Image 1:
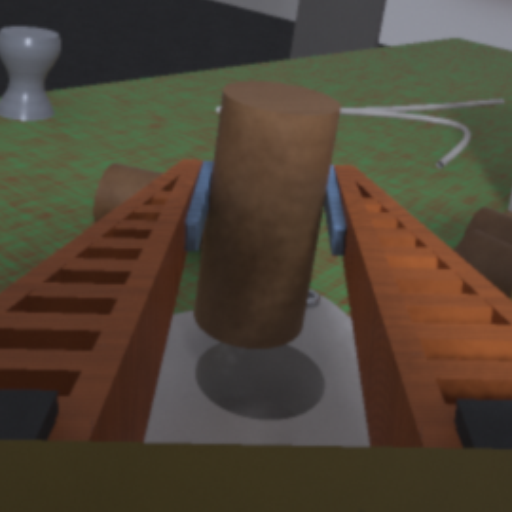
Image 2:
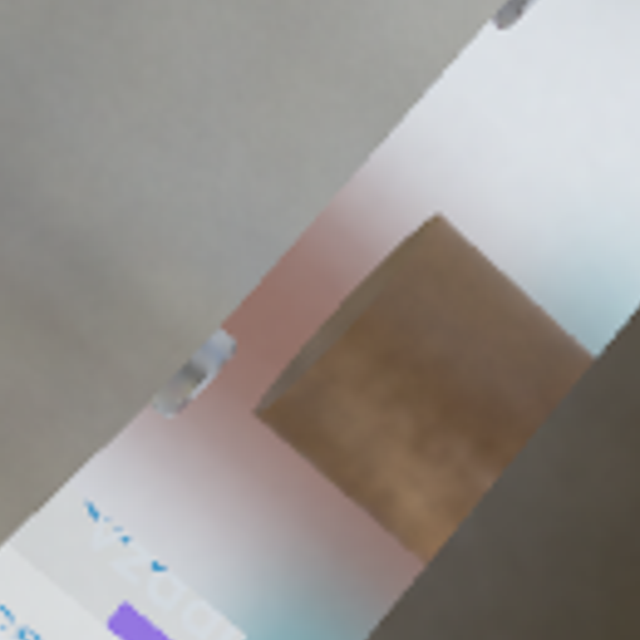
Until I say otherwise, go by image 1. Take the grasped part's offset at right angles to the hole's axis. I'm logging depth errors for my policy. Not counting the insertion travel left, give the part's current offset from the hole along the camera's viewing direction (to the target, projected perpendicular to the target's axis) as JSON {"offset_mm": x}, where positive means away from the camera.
{"offset_mm": 6}
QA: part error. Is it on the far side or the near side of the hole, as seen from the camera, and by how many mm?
Far side, 6 mm
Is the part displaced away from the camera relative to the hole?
Yes
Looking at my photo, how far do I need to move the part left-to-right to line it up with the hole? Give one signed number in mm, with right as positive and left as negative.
+4 mm
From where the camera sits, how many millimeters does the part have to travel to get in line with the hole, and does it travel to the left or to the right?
4 mm, to the right
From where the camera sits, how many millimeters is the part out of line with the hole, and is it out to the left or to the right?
4 mm, to the left
